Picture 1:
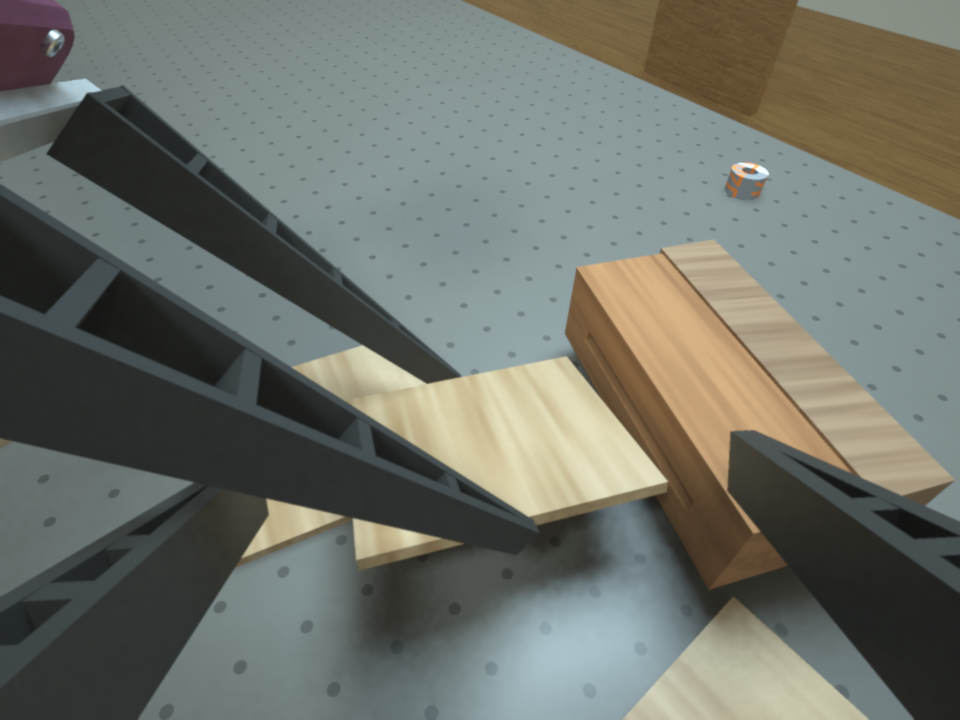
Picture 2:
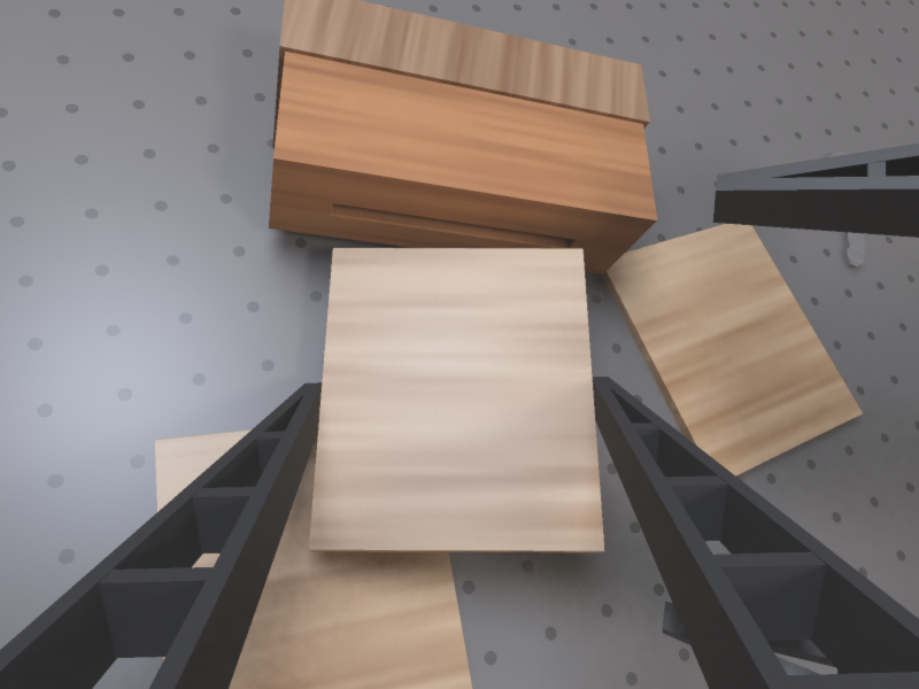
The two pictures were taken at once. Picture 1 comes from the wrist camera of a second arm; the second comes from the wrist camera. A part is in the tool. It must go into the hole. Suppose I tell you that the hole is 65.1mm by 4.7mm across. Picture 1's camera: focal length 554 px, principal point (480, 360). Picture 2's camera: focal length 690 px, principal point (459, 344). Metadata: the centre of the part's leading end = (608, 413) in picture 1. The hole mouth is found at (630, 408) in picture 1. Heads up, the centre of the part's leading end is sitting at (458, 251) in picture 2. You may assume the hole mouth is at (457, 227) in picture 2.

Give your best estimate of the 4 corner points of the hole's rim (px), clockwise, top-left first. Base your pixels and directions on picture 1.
(587, 329), (691, 500), (686, 510), (585, 339)

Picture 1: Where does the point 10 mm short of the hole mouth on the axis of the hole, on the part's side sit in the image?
(599, 415)

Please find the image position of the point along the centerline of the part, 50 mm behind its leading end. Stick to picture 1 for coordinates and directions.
(439, 450)

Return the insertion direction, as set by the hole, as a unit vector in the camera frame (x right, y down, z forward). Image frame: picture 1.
[0.96, -0.18, 0.20]

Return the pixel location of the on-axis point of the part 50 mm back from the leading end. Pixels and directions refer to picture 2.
(457, 441)

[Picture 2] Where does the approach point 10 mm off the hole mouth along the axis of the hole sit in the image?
(457, 261)

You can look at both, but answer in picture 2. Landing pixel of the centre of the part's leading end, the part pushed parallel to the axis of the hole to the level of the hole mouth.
(457, 227)

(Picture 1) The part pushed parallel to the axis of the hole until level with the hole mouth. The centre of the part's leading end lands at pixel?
(631, 408)

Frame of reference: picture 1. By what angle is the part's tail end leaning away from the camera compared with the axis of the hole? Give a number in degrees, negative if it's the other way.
+1.4

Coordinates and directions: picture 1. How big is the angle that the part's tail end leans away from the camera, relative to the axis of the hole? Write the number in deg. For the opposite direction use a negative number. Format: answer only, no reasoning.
+1.4

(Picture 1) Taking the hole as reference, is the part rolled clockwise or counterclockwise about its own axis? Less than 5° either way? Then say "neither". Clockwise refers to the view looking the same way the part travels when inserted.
counterclockwise

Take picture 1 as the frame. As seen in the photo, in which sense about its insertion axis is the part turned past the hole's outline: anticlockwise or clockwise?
anticlockwise

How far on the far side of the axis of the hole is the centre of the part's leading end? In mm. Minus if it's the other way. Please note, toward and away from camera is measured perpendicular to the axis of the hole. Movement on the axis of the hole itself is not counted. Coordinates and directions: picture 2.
-0.2
